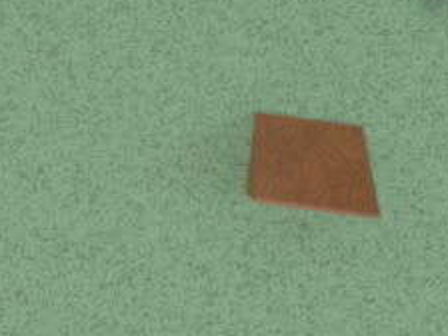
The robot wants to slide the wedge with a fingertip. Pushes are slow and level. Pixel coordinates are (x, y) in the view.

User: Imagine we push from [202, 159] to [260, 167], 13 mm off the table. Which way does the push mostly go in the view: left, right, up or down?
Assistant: right

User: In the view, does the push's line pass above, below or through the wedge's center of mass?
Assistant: Through it

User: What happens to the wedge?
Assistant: It slides along with almost no turn.
